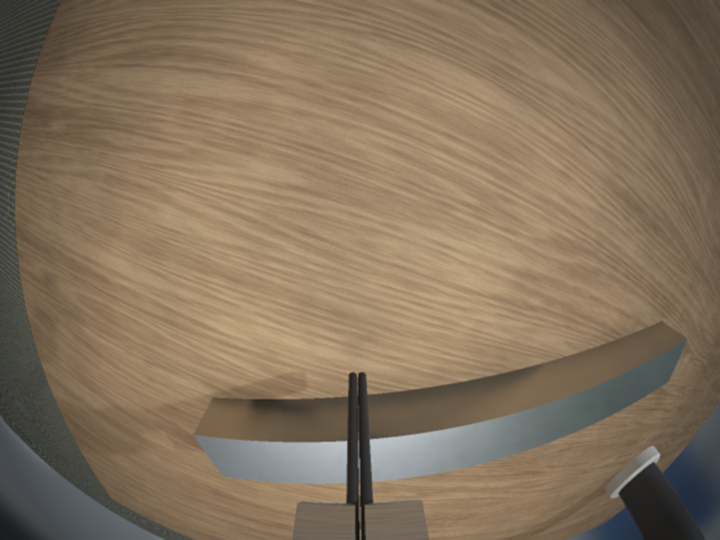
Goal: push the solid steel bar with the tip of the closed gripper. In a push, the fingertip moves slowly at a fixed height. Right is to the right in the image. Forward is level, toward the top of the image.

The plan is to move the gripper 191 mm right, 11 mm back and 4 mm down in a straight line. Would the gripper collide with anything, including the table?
Yes.
